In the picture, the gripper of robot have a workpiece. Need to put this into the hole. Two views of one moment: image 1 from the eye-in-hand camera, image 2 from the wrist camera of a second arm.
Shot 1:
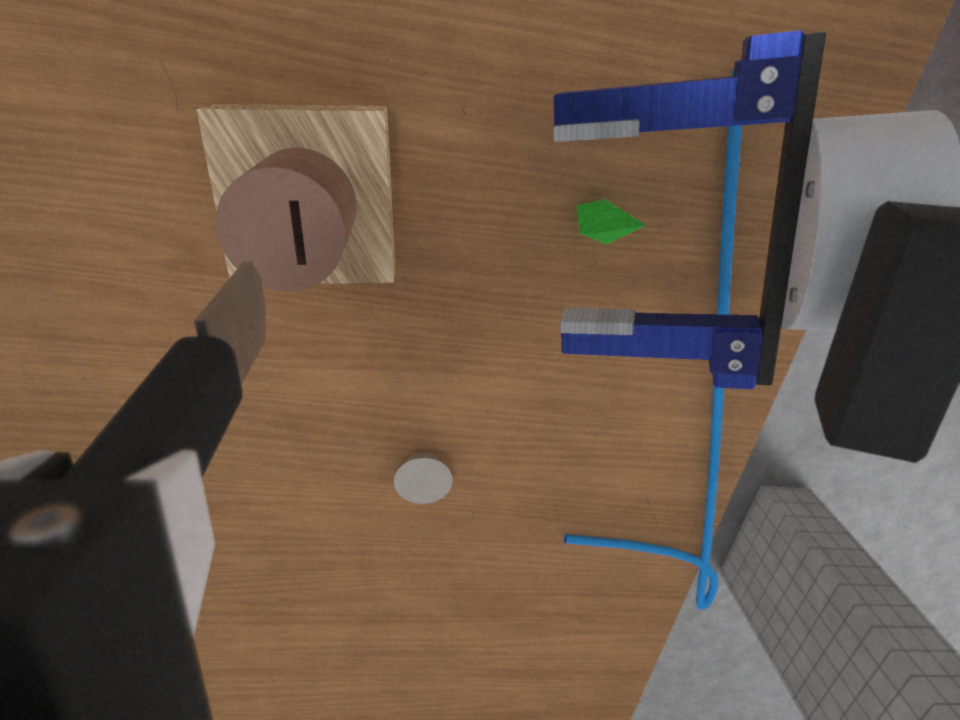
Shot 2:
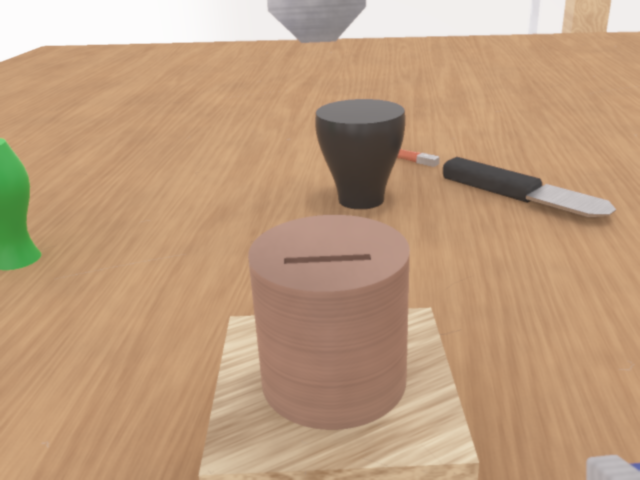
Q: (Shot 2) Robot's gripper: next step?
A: It's lined up and straight, so push it straight in.
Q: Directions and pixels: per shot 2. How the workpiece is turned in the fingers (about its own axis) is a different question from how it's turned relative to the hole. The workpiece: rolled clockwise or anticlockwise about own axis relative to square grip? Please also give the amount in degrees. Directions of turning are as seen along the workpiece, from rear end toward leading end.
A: 1 deg clockwise
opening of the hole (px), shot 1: [297, 233]
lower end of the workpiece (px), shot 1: [261, 291]
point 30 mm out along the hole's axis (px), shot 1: [282, 257]
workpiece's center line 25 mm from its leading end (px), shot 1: [238, 327]
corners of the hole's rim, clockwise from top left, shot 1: [288, 200], [298, 200], [306, 265], [297, 265]
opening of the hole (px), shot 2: [327, 258]
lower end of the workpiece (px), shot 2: [318, 41]
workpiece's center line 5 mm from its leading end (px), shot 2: [317, 21]
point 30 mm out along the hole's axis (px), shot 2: [323, 163]
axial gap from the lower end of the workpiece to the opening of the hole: 62.3 mm
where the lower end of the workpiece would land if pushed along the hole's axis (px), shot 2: [327, 259]
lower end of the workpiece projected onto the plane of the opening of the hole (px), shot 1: [298, 233]
